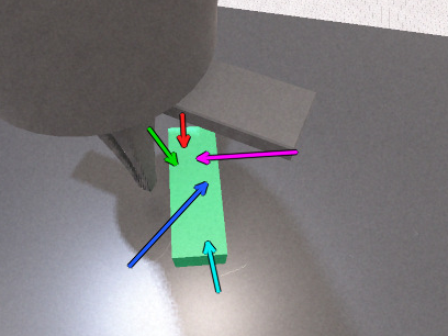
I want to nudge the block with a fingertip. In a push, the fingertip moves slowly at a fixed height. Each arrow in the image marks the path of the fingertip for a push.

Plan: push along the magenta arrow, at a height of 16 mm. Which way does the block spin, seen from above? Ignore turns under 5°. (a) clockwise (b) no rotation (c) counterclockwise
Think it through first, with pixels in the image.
The push goes from [296, 152] to [198, 158].
In the image, it goes mostly left.
The center of mass is at [195, 193].
The push's line passes above the center of mass.
Pushing left, above the center of mass, turns it counterclockwise.
Answer: c
